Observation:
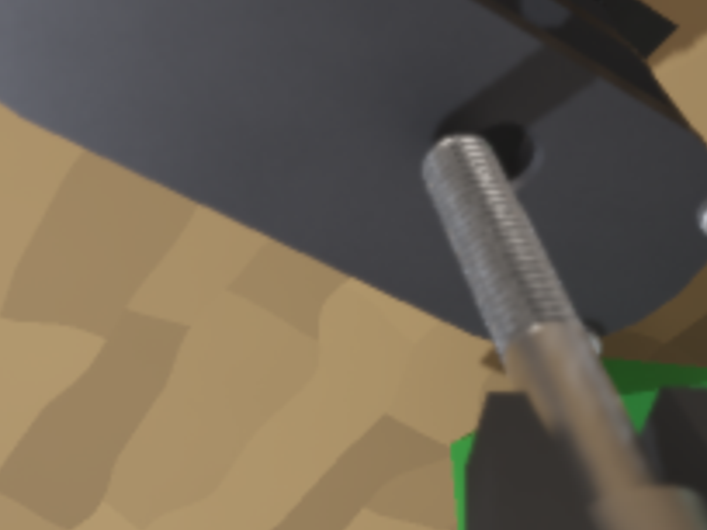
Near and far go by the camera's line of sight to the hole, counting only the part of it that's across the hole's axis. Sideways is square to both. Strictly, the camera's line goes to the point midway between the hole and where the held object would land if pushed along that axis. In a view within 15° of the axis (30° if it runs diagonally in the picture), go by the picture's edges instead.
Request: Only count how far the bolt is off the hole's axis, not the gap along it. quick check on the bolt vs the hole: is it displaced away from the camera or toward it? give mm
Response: toward the camera, 4.4 mm
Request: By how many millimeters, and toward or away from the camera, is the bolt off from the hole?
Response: 4.4 mm toward the camera.
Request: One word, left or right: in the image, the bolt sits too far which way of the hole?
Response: left
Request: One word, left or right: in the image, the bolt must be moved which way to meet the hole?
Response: right
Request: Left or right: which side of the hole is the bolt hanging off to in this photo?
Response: left
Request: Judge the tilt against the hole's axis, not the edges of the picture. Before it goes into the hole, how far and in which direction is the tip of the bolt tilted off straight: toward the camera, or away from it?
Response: 2° toward the camera
